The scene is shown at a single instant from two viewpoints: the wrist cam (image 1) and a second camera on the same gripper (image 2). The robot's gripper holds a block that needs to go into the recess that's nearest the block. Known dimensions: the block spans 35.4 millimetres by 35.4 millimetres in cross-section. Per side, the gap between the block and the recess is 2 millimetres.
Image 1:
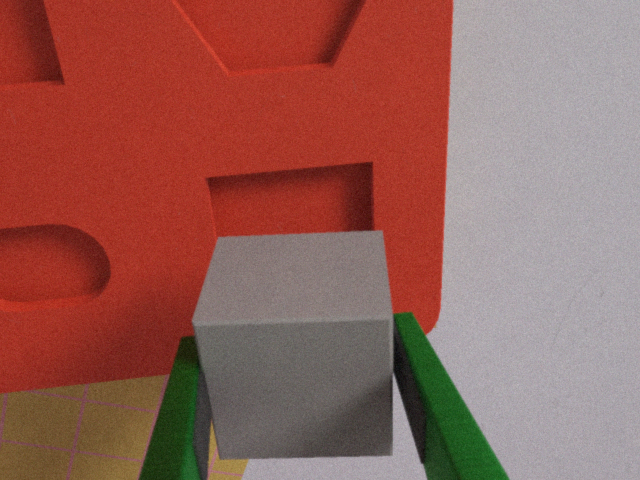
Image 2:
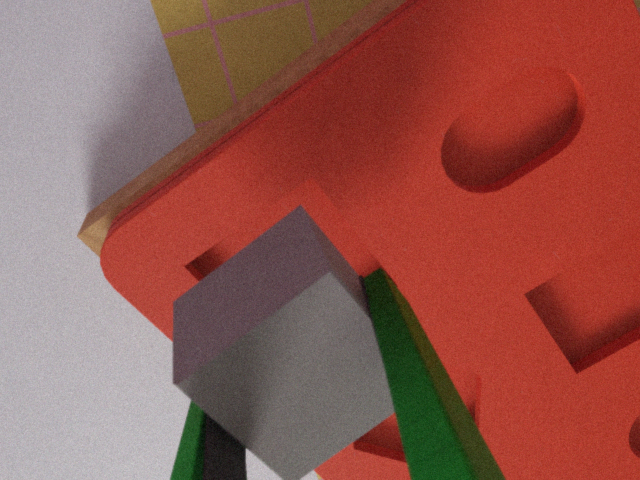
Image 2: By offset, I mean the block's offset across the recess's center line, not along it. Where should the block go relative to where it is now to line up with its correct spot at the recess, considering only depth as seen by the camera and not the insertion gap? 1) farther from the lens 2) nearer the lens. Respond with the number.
1
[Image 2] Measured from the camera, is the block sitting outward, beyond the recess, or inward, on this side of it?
Inward
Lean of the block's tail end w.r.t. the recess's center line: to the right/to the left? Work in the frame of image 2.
right
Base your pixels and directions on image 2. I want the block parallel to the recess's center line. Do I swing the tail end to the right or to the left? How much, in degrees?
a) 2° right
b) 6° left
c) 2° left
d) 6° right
b
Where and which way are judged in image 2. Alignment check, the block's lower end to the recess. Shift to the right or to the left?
right
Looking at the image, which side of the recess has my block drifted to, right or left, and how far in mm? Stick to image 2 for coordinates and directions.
Left, 3.1 mm
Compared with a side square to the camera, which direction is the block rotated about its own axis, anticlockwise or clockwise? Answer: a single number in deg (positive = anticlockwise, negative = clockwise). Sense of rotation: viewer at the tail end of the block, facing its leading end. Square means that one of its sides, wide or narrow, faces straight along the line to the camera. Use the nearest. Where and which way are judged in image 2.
23
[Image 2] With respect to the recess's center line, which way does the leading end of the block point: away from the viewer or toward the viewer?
away
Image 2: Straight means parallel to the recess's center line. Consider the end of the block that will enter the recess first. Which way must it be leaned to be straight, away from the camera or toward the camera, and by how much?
Toward the camera, 4°
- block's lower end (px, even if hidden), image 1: (305, 299)
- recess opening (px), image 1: (296, 242)
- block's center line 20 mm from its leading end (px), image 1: (301, 356)
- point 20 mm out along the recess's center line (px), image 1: (302, 286)
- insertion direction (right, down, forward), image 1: [-0.10, -0.49, 0.86]
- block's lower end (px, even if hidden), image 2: (284, 305)
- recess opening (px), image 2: (294, 276)
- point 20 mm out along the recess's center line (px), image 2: (299, 323)
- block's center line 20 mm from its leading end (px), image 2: (299, 353)
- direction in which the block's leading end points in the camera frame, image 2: [-0.20, -0.41, 0.89]
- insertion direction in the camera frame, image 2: [-0.10, -0.49, 0.86]
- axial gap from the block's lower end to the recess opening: 0.0179 m
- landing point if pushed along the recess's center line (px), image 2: (280, 264)
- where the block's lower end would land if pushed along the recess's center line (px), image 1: (299, 259)
